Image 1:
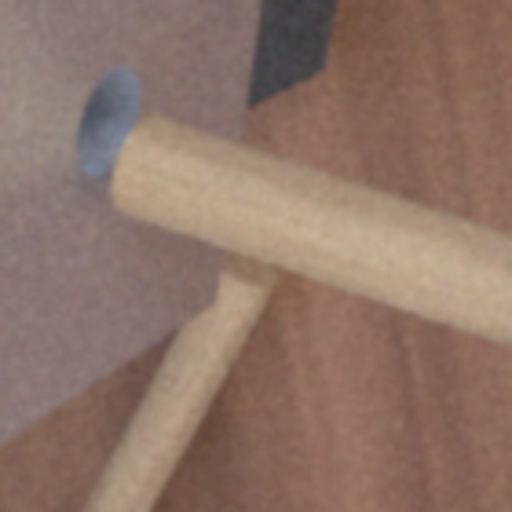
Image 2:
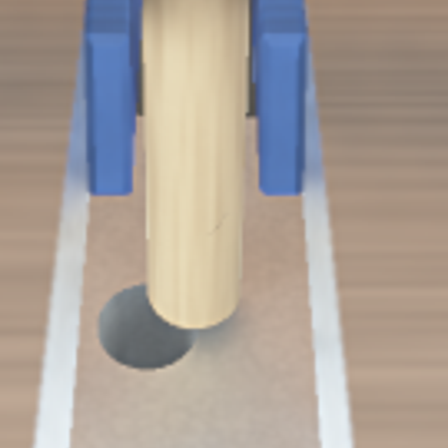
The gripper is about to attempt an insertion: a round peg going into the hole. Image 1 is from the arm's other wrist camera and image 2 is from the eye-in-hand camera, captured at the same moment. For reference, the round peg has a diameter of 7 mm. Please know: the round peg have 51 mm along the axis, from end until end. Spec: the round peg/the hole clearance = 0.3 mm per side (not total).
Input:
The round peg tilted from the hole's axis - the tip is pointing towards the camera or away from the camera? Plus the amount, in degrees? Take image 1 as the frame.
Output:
0.1° towards

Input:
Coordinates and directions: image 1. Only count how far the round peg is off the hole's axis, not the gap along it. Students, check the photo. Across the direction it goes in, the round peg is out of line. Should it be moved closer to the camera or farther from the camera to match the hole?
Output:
Closer

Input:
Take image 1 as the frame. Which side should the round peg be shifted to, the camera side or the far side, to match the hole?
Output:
The camera side, 3.6 mm.

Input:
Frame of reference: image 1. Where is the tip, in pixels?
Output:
(140, 164)

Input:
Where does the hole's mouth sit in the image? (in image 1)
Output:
(108, 120)

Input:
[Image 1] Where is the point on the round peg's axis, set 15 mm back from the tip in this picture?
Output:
(337, 230)

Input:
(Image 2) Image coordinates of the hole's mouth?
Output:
(147, 326)

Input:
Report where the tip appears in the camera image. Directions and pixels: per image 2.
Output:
(194, 289)

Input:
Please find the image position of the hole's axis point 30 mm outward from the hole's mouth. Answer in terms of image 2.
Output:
(139, 55)

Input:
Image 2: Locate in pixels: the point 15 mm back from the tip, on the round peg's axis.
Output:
(195, 161)

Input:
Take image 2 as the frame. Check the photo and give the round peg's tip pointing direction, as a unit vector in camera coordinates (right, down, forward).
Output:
[-0.01, 0.75, 0.66]

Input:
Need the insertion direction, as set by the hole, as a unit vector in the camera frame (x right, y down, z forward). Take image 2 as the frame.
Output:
[0.00, 0.75, 0.66]

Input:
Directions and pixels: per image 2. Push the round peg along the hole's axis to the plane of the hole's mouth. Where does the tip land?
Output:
(194, 300)

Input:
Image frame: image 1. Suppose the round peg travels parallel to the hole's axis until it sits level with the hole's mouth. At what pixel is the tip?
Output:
(122, 158)

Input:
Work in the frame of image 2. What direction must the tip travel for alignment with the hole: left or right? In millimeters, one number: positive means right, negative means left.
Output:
-3.5
